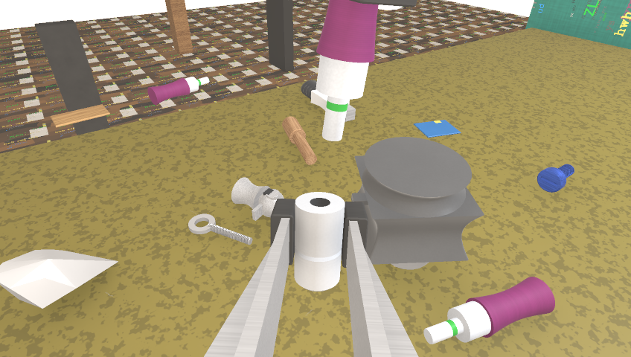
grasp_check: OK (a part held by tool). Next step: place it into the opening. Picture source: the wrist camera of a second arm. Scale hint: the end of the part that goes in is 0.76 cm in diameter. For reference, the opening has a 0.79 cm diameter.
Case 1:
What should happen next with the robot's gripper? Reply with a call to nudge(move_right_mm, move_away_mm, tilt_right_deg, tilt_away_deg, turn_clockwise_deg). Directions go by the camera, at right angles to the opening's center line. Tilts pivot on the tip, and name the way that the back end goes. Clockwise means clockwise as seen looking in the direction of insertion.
nudge(-3.3, -6.8, -6, 7, 0)
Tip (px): (331, 137)
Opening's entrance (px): (320, 202)
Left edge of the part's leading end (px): (321, 135)
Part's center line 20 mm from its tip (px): (340, 85)
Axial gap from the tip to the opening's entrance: 24 mm
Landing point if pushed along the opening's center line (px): (328, 195)
